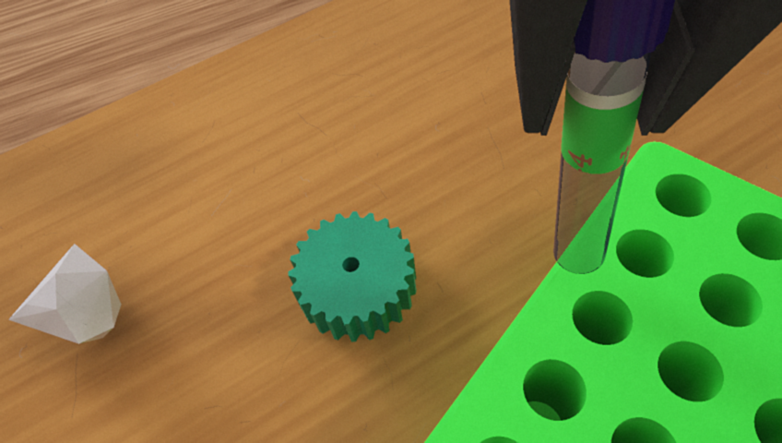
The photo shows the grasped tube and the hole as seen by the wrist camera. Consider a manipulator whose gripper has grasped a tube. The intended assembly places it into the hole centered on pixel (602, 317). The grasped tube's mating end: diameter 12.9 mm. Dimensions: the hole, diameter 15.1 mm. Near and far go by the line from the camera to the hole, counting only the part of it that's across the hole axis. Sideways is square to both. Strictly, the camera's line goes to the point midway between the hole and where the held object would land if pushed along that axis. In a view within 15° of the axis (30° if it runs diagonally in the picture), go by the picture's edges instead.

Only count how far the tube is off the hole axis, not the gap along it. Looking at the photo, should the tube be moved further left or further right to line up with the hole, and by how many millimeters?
Further right, 11.2 mm
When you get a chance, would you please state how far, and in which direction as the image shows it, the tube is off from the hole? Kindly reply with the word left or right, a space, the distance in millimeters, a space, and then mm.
left 11.2 mm
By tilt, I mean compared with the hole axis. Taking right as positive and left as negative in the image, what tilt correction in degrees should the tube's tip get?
-5°
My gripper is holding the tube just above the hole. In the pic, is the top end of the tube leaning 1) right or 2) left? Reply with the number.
2
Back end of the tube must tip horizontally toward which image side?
Right
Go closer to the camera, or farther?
Closer.
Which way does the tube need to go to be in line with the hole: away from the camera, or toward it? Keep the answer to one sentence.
It needs to go toward the camera.
